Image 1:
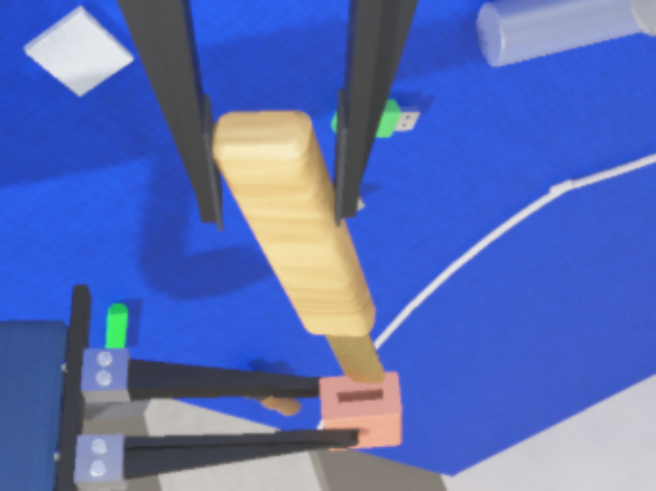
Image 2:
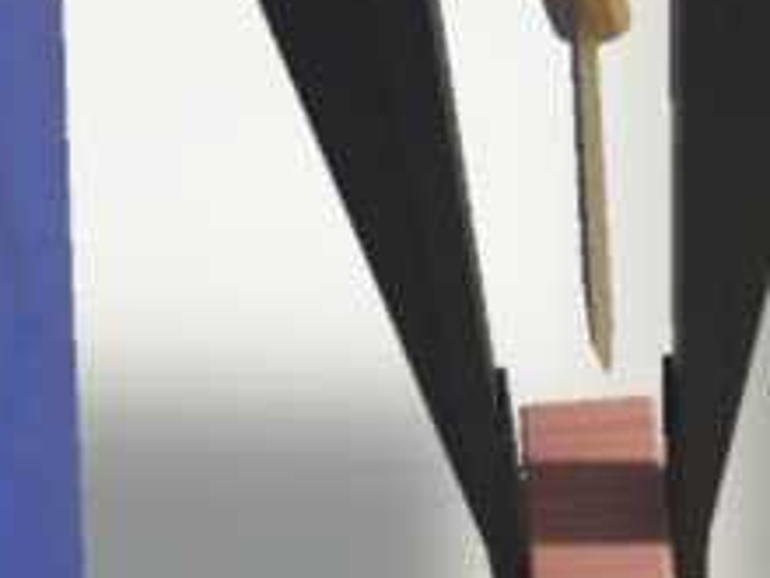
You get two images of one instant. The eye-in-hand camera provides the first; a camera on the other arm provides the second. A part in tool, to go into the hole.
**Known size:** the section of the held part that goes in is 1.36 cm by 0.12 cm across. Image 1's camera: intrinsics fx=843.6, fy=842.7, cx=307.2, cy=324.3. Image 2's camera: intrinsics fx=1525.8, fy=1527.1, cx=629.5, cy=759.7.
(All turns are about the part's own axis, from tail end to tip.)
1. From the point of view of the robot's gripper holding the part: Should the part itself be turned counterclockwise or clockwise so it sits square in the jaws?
Counterclockwise
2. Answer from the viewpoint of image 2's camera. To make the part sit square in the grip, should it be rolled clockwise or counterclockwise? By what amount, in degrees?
Clockwise, 11°
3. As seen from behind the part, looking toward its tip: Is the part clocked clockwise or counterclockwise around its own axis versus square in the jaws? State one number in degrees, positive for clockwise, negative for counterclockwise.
+11
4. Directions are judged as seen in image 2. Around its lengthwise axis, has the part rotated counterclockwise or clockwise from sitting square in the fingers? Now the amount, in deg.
Counterclockwise, 11°
